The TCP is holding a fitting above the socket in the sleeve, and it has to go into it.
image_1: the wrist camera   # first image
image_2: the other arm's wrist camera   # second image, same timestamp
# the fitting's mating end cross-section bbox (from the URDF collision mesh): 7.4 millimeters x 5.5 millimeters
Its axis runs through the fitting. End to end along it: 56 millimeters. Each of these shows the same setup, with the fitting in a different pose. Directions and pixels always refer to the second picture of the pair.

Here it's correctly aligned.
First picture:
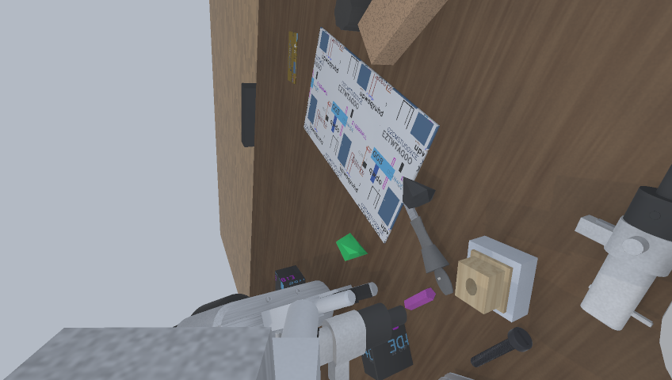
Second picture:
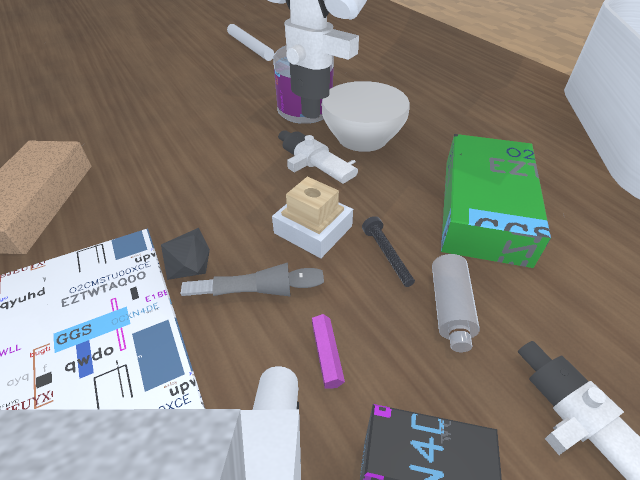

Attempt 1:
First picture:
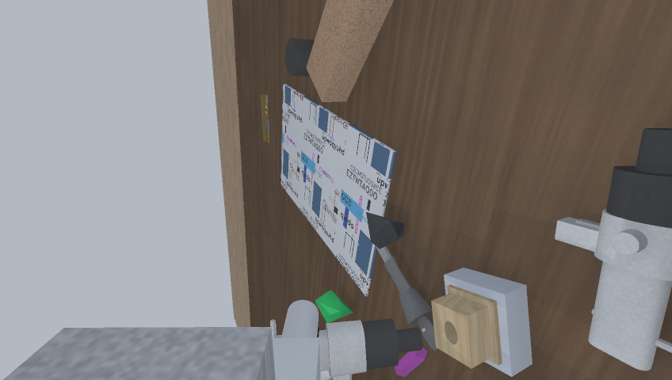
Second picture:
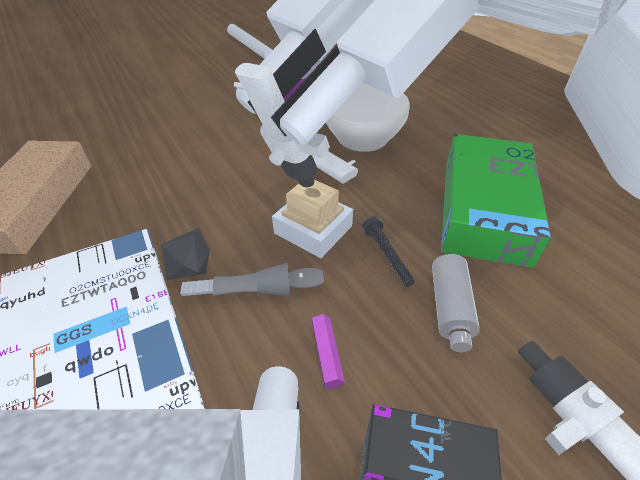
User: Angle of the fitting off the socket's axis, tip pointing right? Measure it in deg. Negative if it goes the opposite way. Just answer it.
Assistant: 15

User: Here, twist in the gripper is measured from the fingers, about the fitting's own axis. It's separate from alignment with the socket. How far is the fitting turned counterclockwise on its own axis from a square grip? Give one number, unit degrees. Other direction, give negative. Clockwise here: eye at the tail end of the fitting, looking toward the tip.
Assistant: 16

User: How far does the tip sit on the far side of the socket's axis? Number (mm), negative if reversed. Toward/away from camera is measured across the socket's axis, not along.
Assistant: -4.4
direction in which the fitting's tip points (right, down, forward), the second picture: [0.26, 0.47, 0.84]
